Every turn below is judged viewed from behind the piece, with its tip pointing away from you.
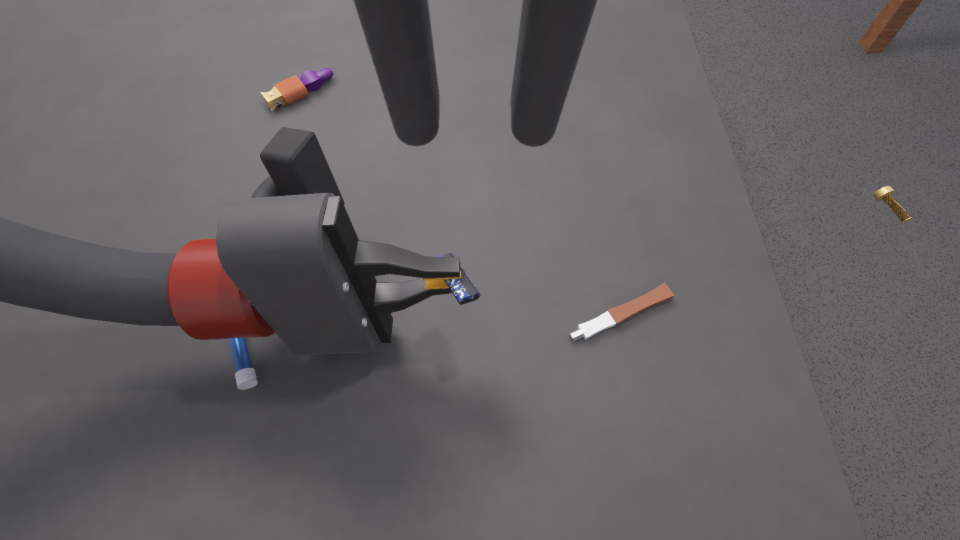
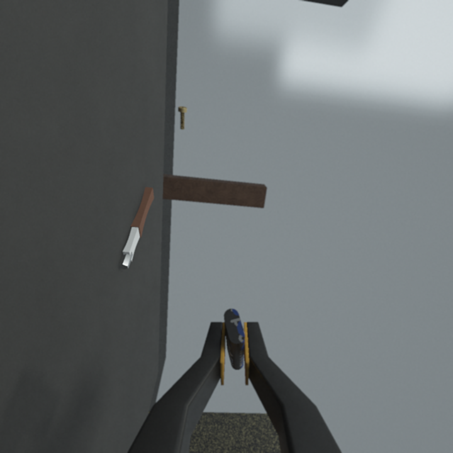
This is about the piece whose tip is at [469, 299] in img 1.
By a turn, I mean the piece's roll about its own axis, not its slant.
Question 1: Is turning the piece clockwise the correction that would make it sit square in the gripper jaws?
Yes
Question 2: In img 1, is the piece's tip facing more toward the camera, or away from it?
Toward
